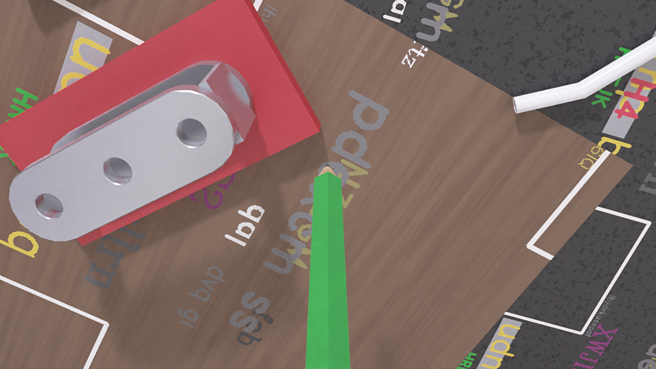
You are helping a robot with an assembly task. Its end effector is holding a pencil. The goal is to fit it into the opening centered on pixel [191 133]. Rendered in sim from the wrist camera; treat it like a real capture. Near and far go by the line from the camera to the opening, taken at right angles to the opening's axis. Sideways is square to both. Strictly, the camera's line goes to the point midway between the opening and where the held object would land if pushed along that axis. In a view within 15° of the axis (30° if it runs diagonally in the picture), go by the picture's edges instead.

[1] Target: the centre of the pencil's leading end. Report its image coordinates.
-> x=327, y=165
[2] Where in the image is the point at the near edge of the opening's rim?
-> x=195, y=120
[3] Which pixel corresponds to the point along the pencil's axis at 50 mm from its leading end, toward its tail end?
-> x=327, y=245
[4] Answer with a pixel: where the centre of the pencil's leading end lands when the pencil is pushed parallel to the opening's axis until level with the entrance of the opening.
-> x=327, y=162
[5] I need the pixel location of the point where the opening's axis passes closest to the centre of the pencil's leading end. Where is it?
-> x=189, y=135
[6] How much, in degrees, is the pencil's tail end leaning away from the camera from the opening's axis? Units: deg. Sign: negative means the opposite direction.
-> -2.2
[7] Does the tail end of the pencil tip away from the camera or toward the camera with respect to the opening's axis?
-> toward
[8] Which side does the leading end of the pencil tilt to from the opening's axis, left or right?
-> left
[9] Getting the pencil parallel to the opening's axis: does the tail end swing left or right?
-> left
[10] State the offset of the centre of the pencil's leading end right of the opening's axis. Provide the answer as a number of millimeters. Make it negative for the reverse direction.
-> +45
